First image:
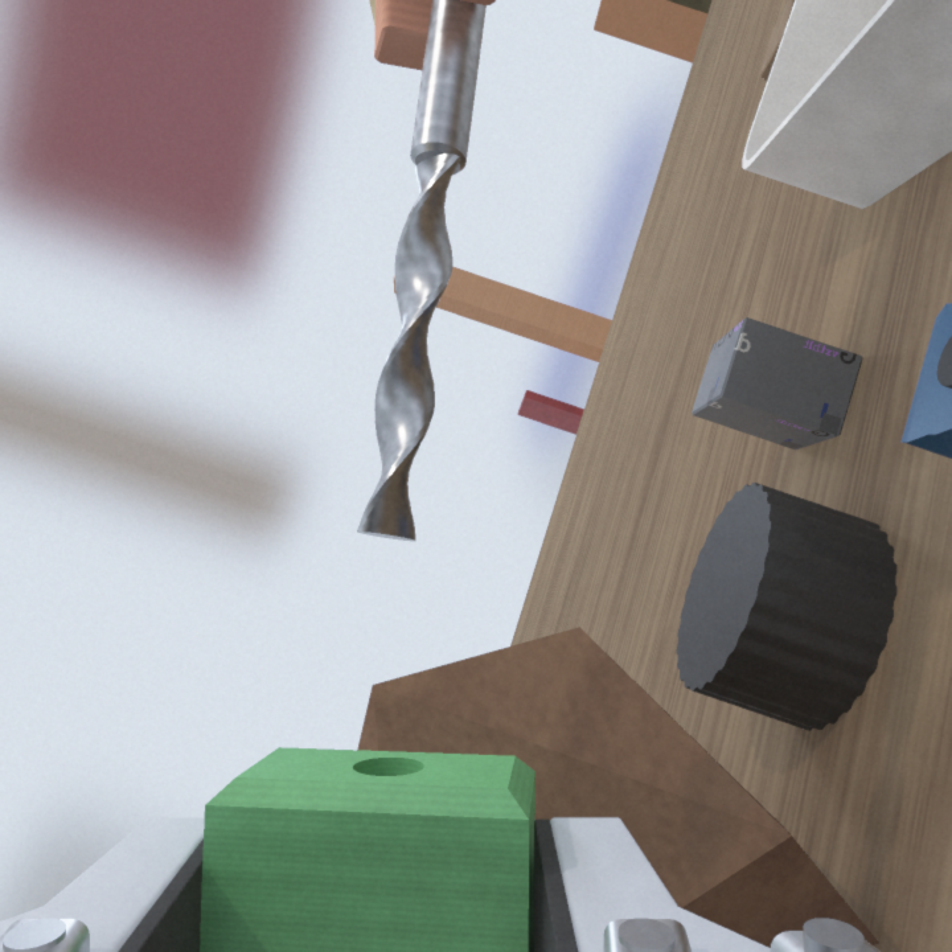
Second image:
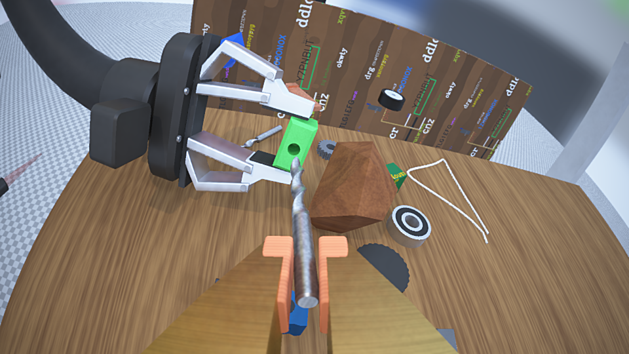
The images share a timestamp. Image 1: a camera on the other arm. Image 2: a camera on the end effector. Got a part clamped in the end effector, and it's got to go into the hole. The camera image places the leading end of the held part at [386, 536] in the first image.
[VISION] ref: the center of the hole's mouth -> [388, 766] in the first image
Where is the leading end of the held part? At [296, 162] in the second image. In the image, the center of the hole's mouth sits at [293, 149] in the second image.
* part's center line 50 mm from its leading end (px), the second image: [301, 218]
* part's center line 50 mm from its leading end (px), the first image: [437, 165]

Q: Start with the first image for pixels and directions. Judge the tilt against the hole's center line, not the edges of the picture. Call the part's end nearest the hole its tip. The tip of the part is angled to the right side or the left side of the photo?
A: It is angled to the left side.

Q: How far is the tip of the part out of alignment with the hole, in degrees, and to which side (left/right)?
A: 7 degrees, left
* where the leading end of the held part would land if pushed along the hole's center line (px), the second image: [299, 149]
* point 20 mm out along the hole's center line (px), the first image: [392, 589]

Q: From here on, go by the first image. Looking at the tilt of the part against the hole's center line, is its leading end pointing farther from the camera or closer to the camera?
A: closer

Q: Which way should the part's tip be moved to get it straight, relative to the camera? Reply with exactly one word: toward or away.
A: away
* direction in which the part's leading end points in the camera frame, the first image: [-0.11, 0.97, -0.20]

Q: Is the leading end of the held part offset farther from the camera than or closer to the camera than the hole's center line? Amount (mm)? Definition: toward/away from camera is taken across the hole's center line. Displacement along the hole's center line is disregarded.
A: farther, 3 mm

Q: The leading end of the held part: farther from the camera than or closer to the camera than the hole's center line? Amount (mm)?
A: farther, 3 mm
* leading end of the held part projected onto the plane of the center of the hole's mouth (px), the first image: [382, 758]
